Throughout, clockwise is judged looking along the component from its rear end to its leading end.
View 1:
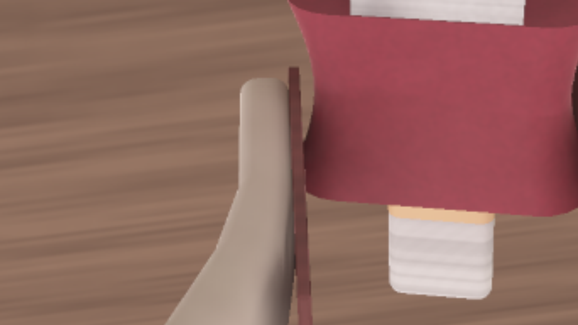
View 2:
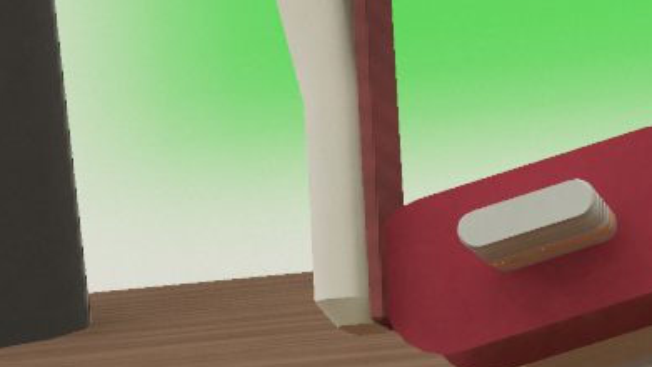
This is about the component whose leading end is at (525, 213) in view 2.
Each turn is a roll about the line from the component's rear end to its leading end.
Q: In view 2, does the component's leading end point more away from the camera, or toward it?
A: Toward

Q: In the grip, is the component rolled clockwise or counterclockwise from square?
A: Clockwise
